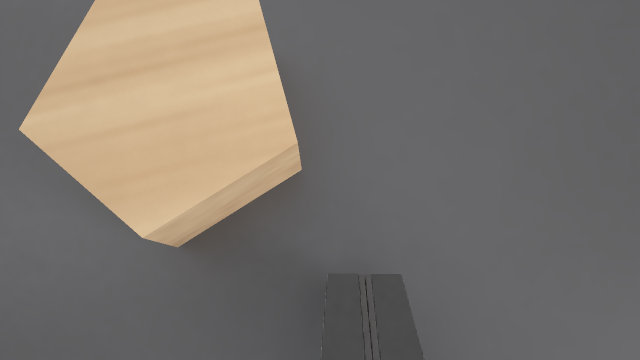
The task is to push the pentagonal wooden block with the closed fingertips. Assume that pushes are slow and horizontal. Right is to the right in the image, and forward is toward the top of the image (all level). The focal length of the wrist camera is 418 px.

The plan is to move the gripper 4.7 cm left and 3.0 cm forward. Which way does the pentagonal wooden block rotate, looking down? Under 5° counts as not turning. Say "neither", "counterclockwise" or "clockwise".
clockwise

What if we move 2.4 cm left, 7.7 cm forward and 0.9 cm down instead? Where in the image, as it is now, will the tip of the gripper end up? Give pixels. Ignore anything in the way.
(270, 25)
